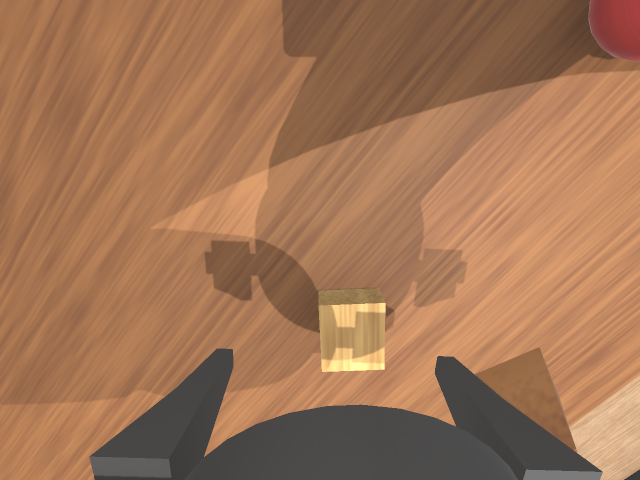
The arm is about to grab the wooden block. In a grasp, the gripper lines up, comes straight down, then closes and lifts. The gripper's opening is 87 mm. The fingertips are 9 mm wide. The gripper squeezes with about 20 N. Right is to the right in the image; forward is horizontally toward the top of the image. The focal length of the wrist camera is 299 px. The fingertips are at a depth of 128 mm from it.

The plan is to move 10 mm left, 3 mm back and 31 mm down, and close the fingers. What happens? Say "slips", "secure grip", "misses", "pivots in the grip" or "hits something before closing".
secure grip

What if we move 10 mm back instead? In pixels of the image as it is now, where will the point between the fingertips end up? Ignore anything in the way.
(334, 379)

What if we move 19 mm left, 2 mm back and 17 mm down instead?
(294, 341)
